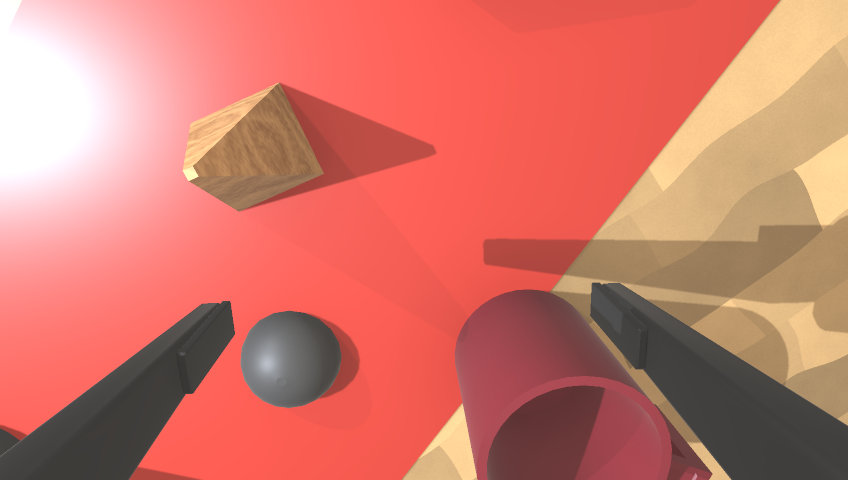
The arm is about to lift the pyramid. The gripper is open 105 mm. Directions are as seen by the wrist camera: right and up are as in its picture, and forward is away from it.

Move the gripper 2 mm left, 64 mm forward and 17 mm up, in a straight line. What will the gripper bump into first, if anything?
Nothing

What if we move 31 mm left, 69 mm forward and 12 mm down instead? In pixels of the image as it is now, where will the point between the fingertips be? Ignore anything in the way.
(344, 316)

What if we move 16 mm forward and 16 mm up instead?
(414, 253)

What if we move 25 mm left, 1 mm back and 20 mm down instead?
(327, 377)
